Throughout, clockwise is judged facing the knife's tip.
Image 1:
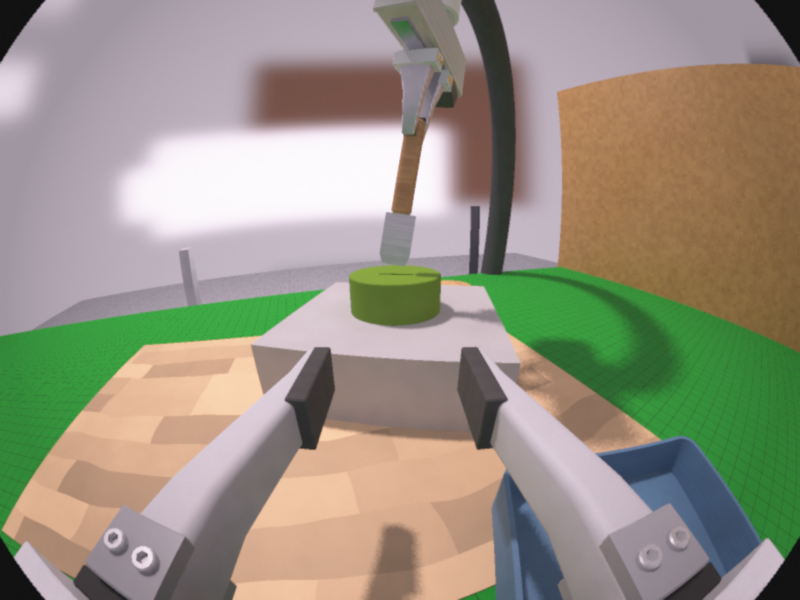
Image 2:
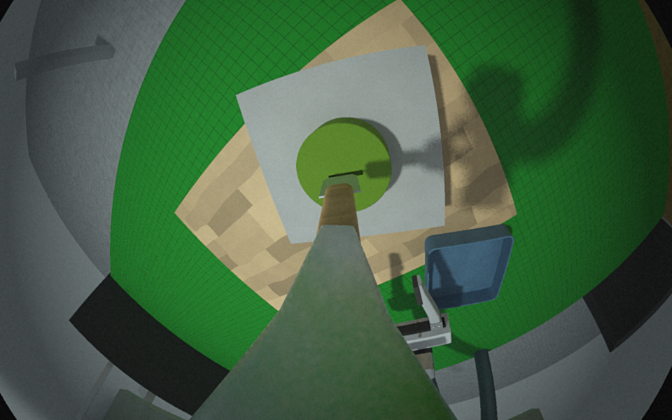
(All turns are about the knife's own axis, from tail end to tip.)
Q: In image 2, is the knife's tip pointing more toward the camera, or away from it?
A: Away
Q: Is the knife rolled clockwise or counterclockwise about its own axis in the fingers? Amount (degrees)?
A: 11° clockwise
